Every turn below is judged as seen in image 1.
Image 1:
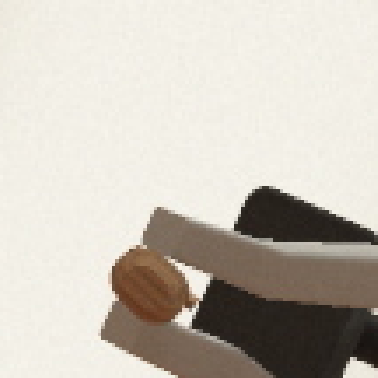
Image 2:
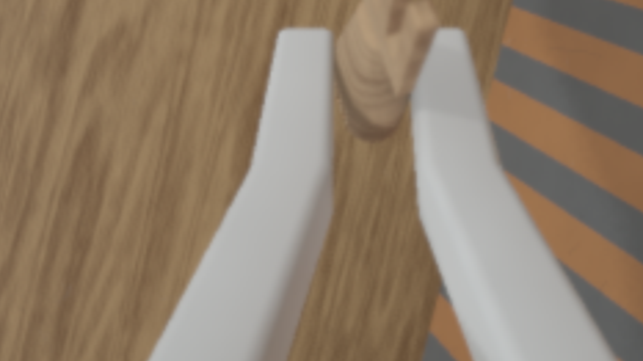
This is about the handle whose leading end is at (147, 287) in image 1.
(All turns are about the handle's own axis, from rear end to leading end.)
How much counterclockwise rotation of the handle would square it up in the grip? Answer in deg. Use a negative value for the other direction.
18.3
